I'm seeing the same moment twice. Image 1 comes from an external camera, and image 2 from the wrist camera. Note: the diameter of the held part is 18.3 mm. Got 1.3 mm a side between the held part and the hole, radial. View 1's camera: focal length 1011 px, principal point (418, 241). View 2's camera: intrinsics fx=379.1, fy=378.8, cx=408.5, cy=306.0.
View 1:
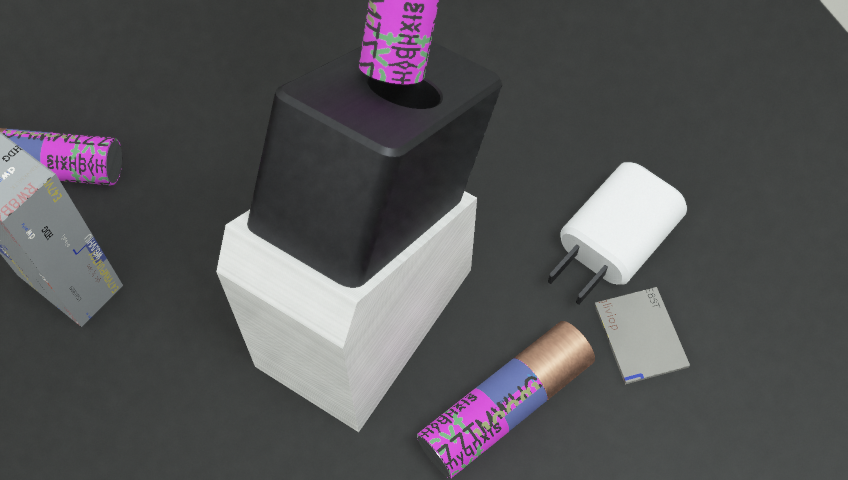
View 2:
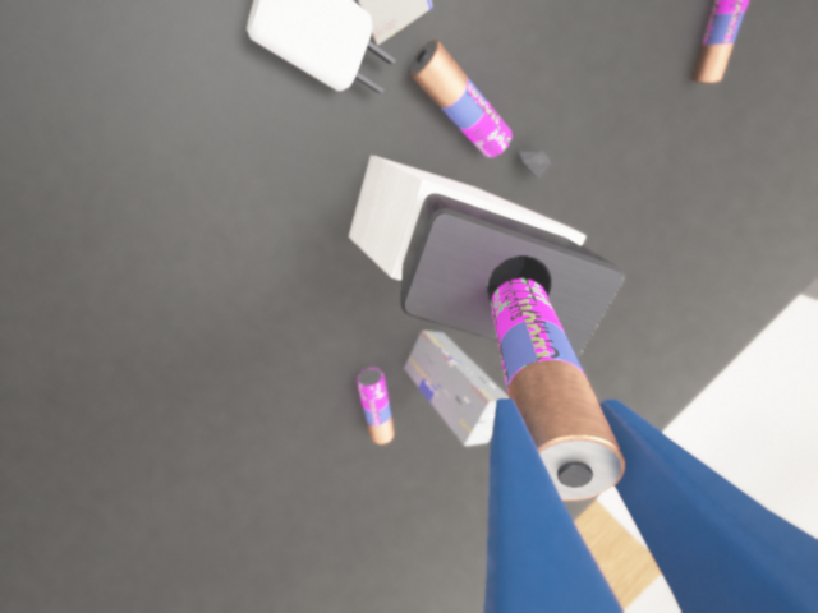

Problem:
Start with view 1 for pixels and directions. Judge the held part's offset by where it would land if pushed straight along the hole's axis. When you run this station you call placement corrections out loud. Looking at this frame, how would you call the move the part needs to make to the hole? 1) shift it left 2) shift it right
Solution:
2
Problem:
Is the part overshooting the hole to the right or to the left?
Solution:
left
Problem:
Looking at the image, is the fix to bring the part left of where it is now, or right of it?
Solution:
The fix is to bring it right.
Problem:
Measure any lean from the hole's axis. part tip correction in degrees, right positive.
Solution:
-6
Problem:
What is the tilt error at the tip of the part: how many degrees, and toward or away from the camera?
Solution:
6° toward the camera
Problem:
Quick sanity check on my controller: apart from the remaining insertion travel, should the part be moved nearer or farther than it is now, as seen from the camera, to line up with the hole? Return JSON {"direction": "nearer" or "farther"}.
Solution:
{"direction": "nearer"}
